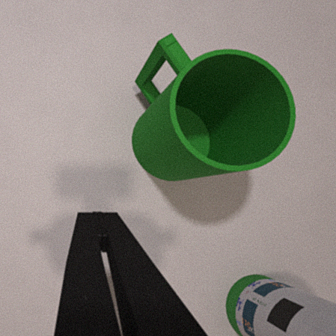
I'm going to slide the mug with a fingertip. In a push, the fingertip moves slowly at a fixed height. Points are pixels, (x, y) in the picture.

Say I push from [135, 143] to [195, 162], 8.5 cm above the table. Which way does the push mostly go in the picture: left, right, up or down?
right

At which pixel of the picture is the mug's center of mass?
[187, 124]

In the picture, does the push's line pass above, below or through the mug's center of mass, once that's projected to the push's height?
Below it

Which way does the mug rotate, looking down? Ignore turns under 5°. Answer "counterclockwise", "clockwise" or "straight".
counterclockwise
